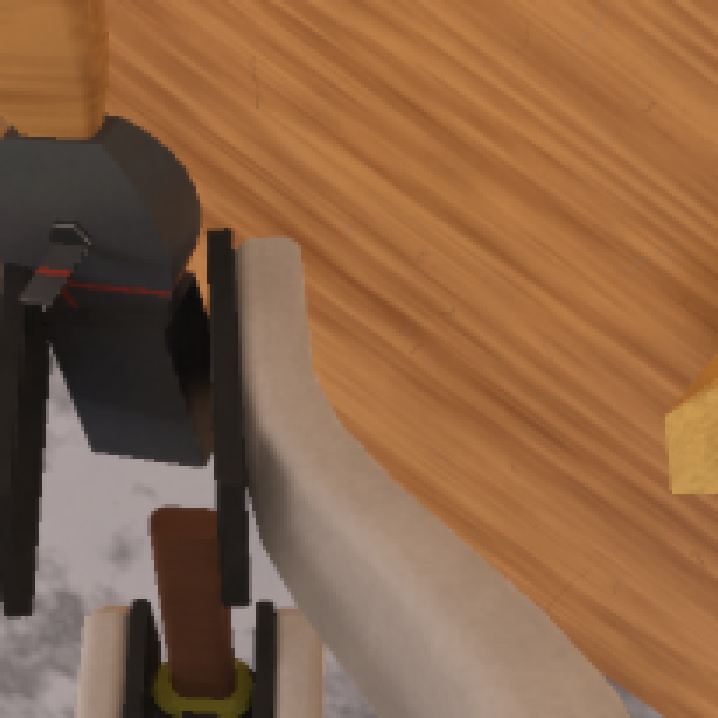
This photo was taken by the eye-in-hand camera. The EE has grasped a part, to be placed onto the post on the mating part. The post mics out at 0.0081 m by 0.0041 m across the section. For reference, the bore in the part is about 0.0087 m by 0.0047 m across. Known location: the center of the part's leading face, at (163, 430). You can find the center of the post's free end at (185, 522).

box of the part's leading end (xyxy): [89, 393, 237, 470]
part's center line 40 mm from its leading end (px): (45, 82)
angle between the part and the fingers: 88.7°
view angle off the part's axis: 46.2°
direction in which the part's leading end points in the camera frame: [0.21, 0.71, 0.67]
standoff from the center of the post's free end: 23 mm
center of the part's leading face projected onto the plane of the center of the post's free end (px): (180, 570)

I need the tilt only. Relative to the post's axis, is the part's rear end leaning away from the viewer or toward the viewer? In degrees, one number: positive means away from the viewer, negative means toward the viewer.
6.6

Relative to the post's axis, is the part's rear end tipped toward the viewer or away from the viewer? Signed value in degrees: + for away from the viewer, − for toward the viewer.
6.6

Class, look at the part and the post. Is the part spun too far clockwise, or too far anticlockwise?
clockwise

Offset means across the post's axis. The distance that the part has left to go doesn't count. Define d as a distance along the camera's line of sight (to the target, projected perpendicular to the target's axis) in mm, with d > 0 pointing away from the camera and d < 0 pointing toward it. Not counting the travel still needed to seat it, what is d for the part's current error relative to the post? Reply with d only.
-6

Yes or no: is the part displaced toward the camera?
Yes

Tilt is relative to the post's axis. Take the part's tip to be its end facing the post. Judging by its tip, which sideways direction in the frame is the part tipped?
Right

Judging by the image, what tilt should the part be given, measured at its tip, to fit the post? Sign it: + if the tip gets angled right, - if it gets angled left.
-8.4°

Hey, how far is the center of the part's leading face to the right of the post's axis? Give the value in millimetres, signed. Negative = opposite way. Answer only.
-1

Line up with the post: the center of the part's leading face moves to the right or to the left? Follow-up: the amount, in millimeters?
right, 1 mm

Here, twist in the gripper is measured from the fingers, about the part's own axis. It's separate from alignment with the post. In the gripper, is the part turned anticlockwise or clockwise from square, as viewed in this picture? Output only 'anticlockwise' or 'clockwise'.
clockwise

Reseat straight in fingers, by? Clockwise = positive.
-22.8°

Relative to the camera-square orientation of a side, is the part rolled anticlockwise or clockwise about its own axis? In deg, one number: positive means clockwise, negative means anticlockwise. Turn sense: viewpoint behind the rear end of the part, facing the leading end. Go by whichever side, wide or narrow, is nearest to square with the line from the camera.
35.8
